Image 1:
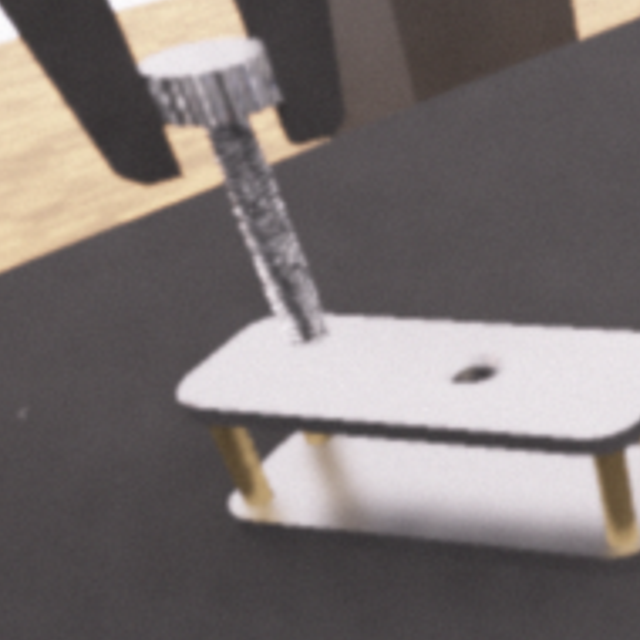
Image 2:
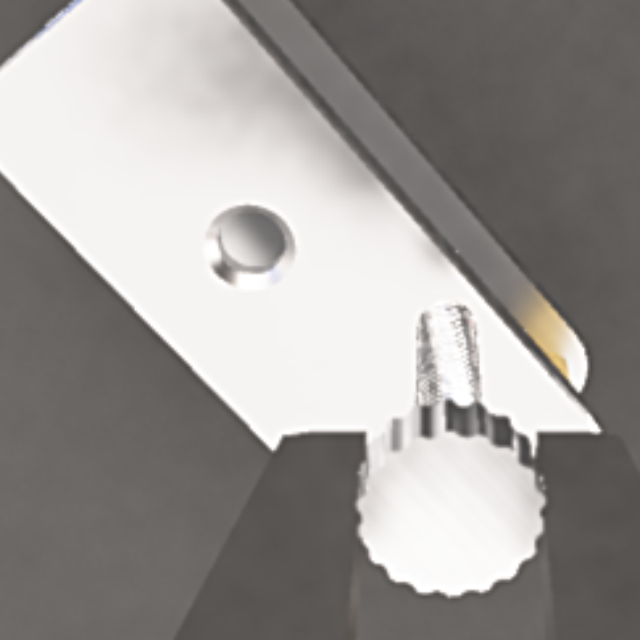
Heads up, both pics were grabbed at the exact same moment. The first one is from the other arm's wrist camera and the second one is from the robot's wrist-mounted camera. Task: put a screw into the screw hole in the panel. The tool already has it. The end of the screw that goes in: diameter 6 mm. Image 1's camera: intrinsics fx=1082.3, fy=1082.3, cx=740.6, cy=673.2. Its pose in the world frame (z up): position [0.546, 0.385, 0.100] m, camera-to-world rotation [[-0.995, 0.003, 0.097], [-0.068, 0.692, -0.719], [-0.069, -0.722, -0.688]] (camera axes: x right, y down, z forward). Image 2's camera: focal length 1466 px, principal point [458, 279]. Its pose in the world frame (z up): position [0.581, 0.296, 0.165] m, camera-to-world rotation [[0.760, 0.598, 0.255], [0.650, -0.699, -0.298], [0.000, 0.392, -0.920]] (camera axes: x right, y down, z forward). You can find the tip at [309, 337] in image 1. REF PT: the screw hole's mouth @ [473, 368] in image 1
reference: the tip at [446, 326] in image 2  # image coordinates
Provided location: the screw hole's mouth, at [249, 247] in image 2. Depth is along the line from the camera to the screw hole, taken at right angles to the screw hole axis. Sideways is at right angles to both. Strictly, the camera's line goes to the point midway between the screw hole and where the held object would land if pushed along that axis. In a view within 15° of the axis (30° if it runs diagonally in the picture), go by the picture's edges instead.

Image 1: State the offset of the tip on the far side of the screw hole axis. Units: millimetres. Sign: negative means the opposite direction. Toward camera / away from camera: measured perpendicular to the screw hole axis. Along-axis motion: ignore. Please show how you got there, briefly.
Image 1: tip at [309, 337], screw hole at [473, 368]
Image 2: tip at [446, 326], screw hole at [249, 247]
Let g be the gap along the axis, d the offset away from image 1's camera, and s the offset to the right in image 1
s ≈ -20.8 mm
In image 1 it looks 8.3 mm out along the axis: 0.9 g + 0.44 d + 0.03 s = 8.3
In image 2 it looks 1.0 mm out along the axis: 0.39 g + 0.92 d + 0.08 s = 1.0
Solving: g = 10.7 mm, d = -1.6 mm
So: -1.6
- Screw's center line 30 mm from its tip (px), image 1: [219, 103]
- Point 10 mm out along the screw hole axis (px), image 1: [457, 305]
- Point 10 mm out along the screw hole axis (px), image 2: [236, 286]
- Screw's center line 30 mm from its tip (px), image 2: [450, 482]
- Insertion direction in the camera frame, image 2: [0.00, -0.39, 0.92]
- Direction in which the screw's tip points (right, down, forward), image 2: [-0.02, -0.38, 0.93]
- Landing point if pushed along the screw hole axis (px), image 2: [447, 283]
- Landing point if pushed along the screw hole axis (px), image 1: [334, 407]
